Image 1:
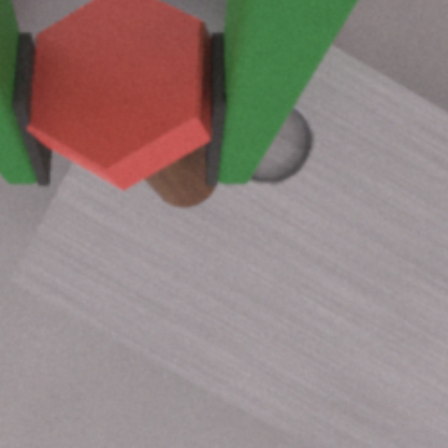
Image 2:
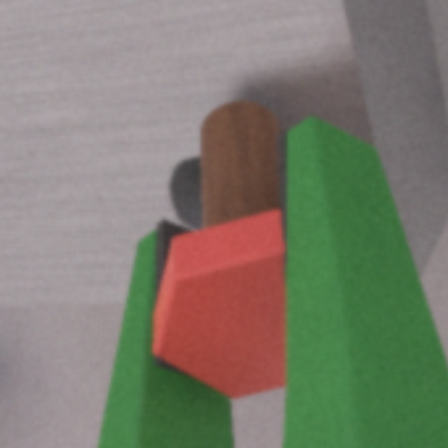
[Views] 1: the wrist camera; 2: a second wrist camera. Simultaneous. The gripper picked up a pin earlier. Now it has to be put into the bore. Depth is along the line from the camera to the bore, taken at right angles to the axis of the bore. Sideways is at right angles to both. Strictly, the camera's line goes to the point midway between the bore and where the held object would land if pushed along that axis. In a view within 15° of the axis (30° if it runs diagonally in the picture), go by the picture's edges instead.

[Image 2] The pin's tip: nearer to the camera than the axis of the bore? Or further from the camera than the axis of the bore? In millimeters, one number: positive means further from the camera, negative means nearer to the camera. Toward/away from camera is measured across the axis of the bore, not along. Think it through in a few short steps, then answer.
Leading end at x=240, y=132, bore at x=210, y=199
Gap along the axis ≈ 2.7 mm
Pushed straight in, it lands at x=247, y=124
Its miss has a component of 81.4 px nearer to the camera
Scale that way ≈ 5.4 px/mm
Offset = 81.4 / 5.4 = 15.1 mm
Answer: -15.1

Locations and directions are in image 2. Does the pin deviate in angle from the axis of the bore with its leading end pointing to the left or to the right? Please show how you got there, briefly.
Leading end at x=240, y=132
30 mm back along its center line: x=252, y=272
If it were straight, that would be at x=148, y=236
The difference has a component of 102.6 px to the right
At about 8.15 px/mm, that's 102.6 / 8.15 = 12.6 mm
Its rear end leans asin(12.6 / 30) = 25° that way, so its leading end points to the left
Answer: Left

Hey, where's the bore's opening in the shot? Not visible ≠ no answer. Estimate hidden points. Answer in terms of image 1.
x=270, y=142

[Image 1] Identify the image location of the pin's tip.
x=186, y=175

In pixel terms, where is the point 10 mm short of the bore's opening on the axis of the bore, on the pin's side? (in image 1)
x=274, y=145

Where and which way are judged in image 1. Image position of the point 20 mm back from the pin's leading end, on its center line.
x=155, y=133

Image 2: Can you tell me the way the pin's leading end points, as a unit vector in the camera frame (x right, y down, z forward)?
[-0.06, -0.64, 0.77]

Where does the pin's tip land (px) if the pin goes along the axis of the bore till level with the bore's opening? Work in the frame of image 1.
x=187, y=174

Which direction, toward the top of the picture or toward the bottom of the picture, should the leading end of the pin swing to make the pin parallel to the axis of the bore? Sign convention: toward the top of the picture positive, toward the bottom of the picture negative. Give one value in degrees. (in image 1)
23
